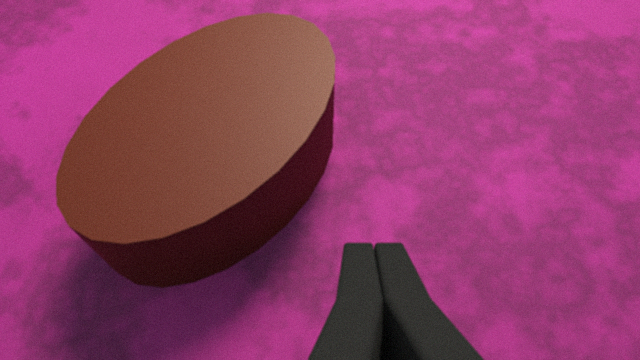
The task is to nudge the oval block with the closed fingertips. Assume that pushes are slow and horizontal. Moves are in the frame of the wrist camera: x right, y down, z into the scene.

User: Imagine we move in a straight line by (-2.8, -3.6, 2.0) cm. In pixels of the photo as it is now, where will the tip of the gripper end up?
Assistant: (250, 131)

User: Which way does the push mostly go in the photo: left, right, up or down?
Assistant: up

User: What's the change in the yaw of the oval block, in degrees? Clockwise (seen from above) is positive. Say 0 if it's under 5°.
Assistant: -29

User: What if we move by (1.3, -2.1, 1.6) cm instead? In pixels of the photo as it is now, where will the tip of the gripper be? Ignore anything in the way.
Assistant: (418, 189)
